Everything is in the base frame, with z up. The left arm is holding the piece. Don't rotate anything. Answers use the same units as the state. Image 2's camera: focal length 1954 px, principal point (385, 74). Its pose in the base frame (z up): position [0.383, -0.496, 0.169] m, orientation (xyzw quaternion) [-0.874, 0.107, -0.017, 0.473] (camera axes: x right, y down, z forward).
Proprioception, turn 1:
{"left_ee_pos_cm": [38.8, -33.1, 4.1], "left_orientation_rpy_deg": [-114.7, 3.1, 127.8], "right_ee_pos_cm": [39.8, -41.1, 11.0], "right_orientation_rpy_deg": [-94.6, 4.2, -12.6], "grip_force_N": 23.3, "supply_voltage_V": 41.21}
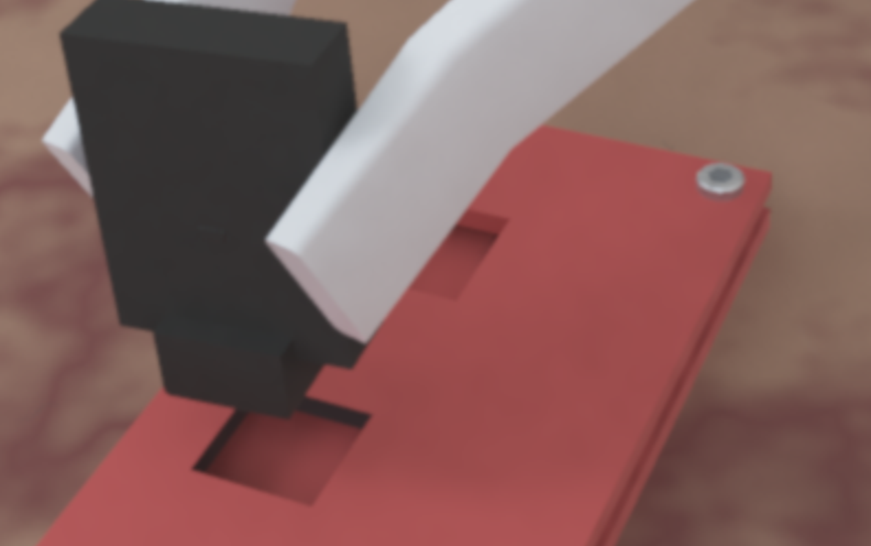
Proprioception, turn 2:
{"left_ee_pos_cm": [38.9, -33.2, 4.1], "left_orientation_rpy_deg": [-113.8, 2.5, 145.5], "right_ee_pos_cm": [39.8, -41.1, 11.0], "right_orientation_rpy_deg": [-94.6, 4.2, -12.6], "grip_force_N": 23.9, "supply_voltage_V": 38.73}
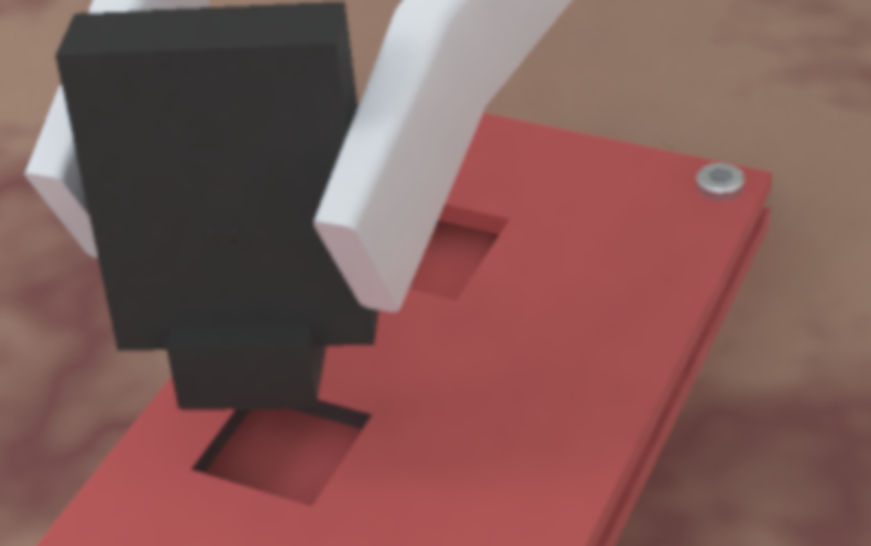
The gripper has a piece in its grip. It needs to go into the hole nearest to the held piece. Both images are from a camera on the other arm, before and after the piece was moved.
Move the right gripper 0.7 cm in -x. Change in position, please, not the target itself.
[-0.7, 0.0, 0.0]
